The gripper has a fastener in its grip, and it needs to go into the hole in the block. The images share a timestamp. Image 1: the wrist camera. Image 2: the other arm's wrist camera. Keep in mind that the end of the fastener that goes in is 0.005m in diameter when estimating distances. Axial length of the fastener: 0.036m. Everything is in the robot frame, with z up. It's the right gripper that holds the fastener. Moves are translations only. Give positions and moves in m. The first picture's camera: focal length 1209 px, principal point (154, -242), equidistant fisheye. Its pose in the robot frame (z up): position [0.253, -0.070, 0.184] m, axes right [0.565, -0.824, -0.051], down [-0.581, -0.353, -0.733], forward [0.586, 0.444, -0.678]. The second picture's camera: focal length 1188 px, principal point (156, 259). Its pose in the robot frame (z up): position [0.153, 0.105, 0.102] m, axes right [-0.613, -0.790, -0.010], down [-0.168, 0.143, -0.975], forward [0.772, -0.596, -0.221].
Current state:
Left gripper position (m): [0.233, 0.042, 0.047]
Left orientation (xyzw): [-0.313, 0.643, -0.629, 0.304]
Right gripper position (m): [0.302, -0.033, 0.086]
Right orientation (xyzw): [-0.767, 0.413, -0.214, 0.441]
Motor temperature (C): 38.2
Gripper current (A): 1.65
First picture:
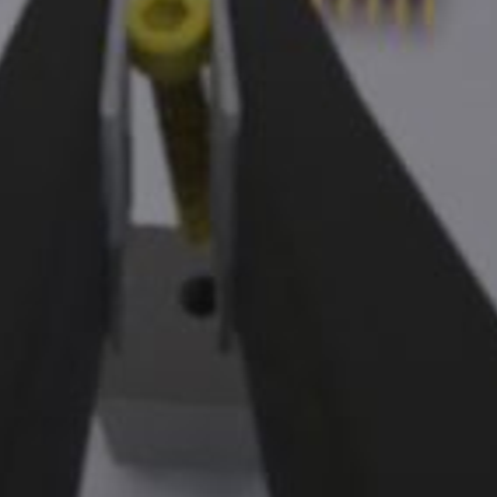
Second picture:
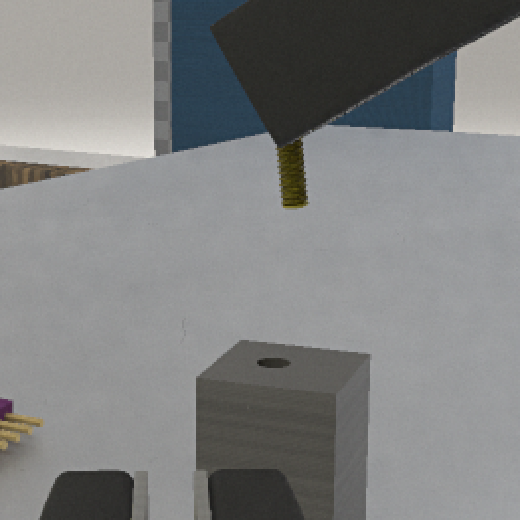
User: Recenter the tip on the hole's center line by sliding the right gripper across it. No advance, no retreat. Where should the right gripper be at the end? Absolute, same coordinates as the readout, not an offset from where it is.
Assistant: [0.305, -0.031, 0.086]
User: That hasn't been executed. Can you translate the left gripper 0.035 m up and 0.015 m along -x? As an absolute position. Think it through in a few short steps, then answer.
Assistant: Now at [0.233, 0.042, 0.047]
Move by [-0.015, 0.000, 0.035]
x: 0.233 - 0.015 = 0.218
y: 0.042 + 0.000 = 0.042
z: 0.047 + 0.035 = 0.082
Answer: [0.218, 0.042, 0.082]
